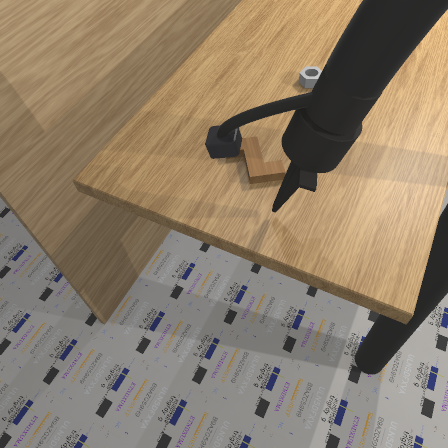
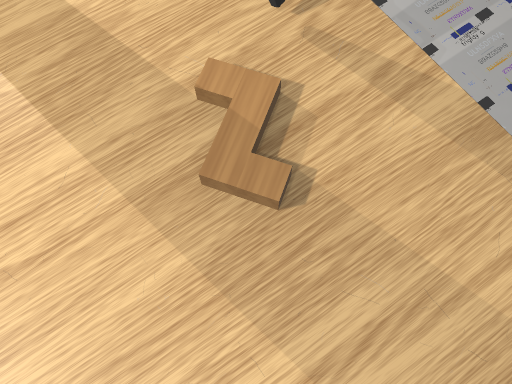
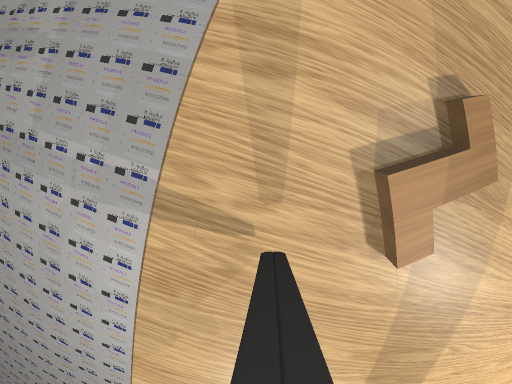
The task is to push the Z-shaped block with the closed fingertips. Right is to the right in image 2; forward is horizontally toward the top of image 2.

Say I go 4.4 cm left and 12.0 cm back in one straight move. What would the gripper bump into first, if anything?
The Z-shaped block
